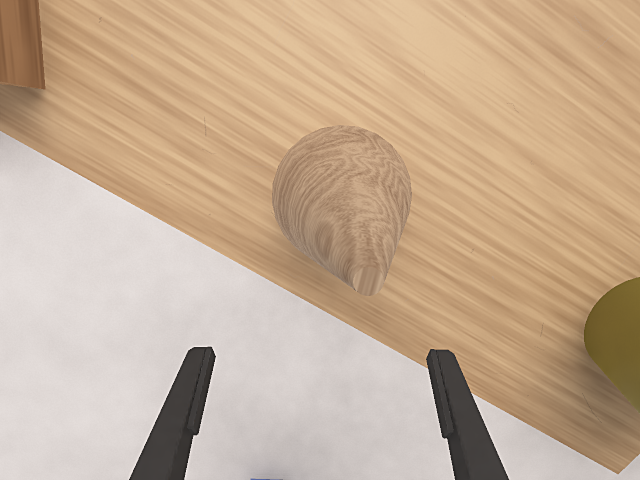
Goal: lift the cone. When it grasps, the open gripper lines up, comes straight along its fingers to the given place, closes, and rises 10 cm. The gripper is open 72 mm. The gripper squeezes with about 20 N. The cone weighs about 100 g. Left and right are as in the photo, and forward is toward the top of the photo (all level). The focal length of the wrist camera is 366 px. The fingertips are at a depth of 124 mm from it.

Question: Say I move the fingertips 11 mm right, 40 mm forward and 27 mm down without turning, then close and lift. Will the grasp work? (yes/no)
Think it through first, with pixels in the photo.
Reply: Open fingertips: (255, 218) and (445, 219)
Their height above the table: 53 mm
Way in: clear.
The fingers overlap it by 31 mm from their tips.
Width at the pads: 42 mm
Once gripped, the pads press on it about 15° from head-on.
Weight: about 100 g
Center of mass: (345, 209)
The pads can hold that.
Answer: yes

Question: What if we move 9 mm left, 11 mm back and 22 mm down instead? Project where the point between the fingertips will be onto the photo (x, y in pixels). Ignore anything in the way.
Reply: (298, 345)

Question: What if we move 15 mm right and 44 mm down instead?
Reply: (354, 297)

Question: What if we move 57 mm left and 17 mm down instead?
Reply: (171, 326)

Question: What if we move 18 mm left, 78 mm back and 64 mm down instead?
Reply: (288, 410)
